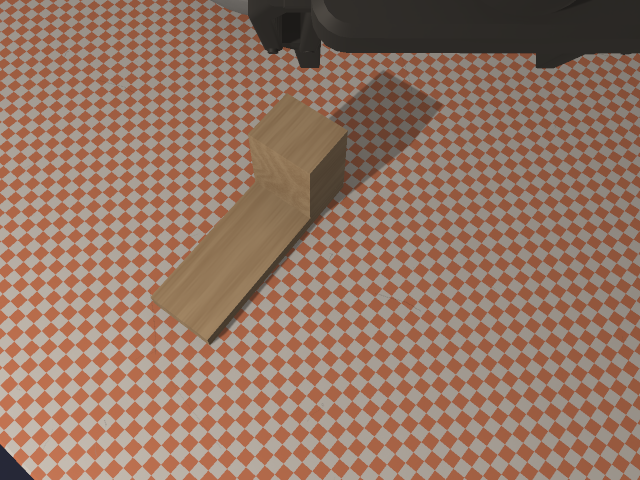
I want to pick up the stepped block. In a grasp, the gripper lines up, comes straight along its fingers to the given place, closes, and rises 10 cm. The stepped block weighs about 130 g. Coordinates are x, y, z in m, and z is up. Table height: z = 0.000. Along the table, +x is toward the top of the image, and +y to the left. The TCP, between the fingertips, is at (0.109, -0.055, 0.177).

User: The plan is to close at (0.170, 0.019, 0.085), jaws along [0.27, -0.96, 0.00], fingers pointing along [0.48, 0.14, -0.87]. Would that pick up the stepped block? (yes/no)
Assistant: no
